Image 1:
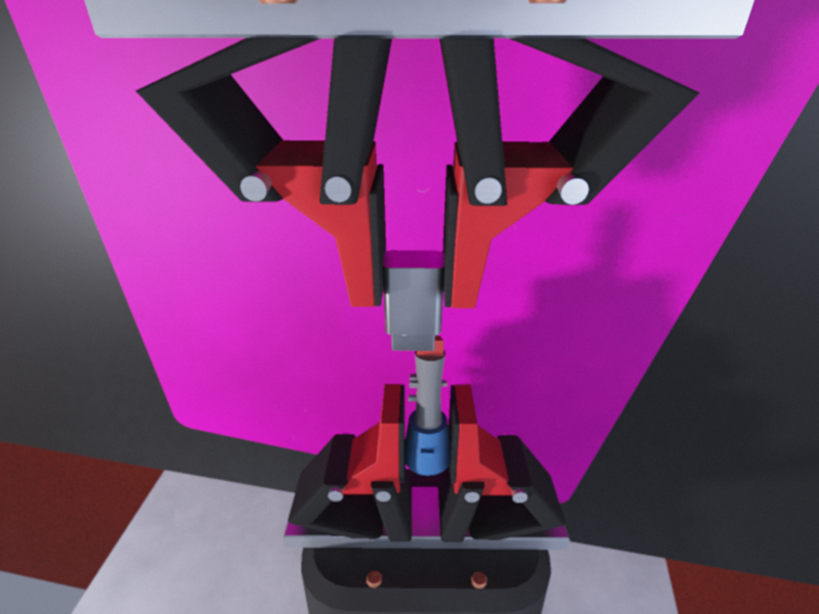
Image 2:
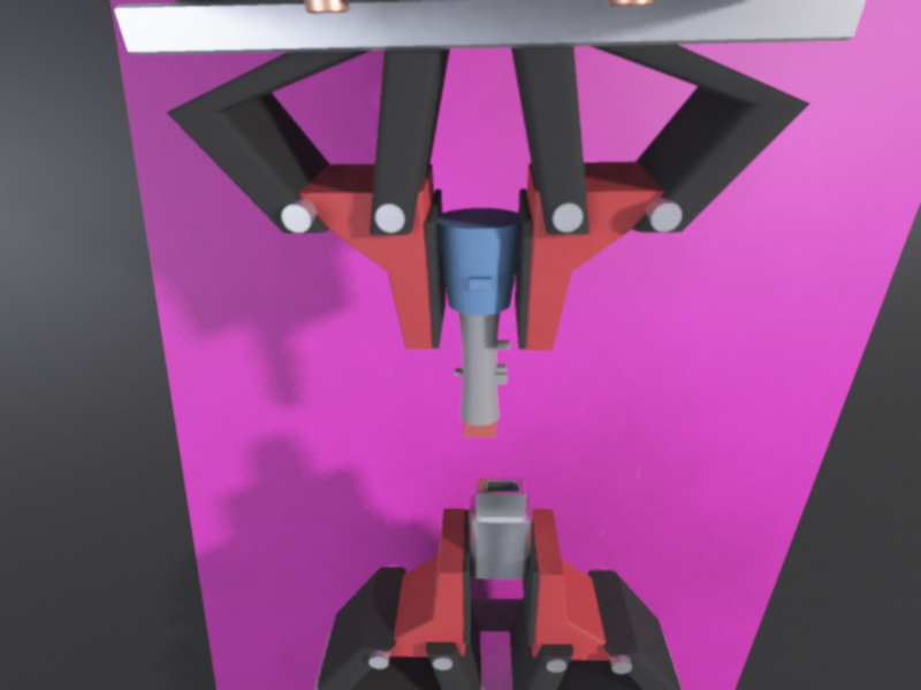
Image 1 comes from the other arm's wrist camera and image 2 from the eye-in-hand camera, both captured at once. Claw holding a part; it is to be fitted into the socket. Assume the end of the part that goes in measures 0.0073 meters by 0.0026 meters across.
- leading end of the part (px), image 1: [430, 337]
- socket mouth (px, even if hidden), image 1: [413, 344]
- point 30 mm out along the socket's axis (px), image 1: [412, 427]
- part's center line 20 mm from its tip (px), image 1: [428, 391]
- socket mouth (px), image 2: [500, 485]
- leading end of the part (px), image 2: [479, 434]
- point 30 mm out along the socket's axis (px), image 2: [503, 364]
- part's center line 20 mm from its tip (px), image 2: [479, 357]
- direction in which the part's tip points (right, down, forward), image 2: [0.02, 0.88, 0.47]
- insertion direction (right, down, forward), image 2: [0.02, 0.88, 0.47]
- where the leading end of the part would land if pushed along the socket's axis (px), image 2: [479, 453]
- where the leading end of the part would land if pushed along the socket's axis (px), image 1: [431, 320]
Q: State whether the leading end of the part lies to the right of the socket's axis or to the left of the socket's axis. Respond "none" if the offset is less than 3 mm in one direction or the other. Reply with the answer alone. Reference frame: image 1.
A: right
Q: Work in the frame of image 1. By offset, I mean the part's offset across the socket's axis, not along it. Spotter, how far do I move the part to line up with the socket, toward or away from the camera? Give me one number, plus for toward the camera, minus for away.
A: +10 mm
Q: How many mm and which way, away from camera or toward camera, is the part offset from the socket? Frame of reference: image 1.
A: 10 mm away from the camera.
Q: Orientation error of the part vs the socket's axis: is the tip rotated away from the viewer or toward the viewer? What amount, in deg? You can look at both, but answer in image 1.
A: 0°
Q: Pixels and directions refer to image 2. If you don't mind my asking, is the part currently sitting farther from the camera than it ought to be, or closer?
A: farther
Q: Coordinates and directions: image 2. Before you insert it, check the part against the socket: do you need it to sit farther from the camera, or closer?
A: Closer
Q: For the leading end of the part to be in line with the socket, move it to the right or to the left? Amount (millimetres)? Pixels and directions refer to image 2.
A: right, 5 mm
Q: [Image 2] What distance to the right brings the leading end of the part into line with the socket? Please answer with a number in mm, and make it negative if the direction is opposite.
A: 5
